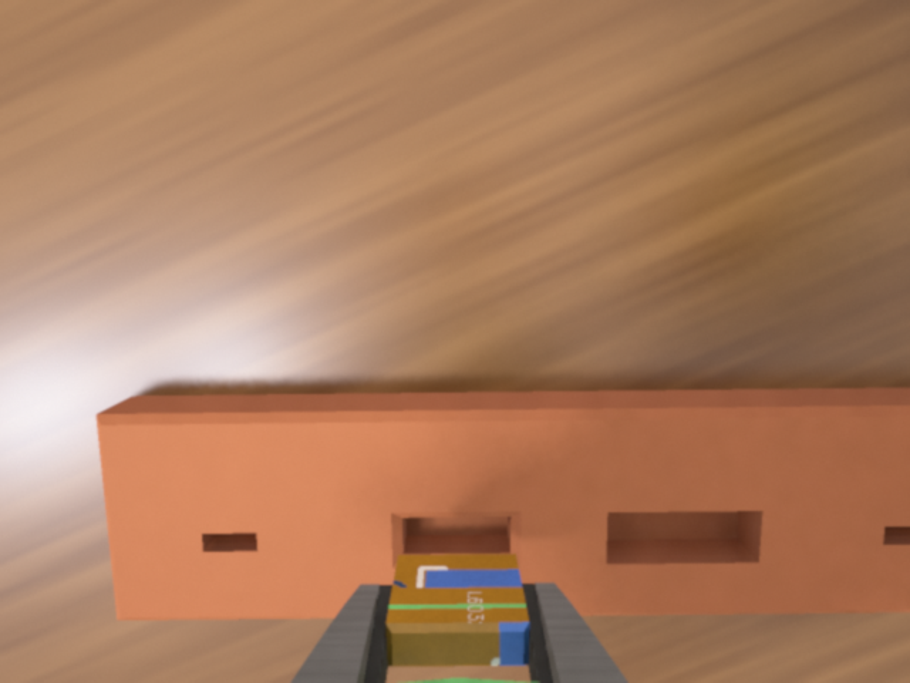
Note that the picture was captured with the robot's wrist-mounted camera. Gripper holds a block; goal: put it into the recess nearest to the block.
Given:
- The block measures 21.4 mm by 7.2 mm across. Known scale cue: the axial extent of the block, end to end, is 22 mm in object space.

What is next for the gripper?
It's lined up and straight, so slide it straight in.

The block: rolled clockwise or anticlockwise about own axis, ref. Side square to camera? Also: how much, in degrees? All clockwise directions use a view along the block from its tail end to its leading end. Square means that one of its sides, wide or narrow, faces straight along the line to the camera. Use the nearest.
0°

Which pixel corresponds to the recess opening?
(456, 540)

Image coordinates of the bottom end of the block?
(457, 570)

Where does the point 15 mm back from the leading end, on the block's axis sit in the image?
(457, 620)

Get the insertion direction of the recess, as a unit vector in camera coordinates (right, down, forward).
[0.00, -0.15, 0.99]

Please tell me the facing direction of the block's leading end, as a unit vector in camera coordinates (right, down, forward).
[0.00, -0.15, 0.99]

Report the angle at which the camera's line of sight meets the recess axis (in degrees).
28°

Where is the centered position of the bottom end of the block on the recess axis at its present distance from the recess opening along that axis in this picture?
(457, 570)

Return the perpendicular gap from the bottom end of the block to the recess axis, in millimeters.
0.2 mm
